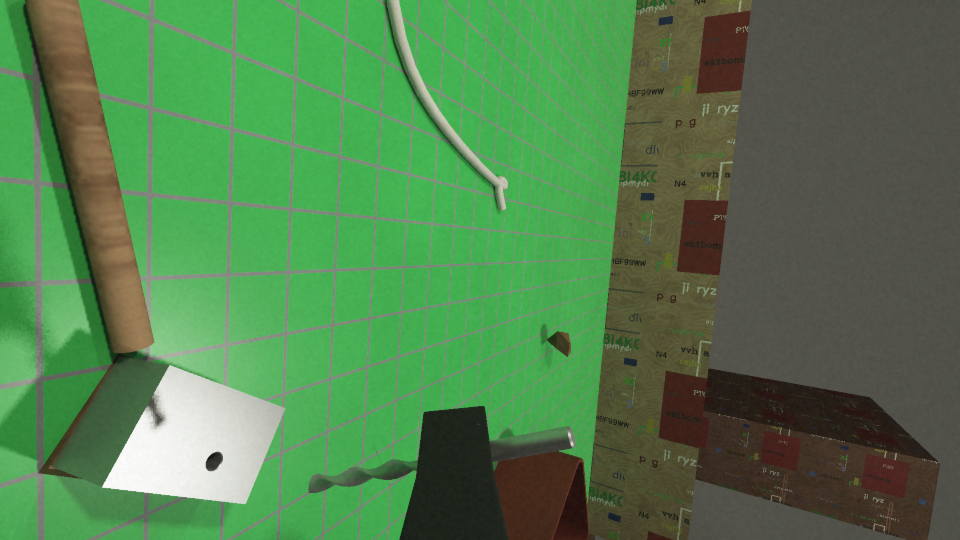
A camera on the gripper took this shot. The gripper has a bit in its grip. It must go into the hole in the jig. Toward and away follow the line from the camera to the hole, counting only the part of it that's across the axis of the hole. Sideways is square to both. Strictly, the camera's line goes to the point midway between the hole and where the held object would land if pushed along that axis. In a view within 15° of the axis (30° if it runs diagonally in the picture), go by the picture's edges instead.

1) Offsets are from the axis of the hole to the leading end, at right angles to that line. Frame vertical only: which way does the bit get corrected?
Toward the bottom
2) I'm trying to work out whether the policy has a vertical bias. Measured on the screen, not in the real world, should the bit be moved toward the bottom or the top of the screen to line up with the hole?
Bottom
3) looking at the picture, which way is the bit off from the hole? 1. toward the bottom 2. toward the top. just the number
2
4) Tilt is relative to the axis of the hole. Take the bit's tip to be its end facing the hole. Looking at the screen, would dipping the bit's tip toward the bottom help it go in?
No
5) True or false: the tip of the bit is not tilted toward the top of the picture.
True
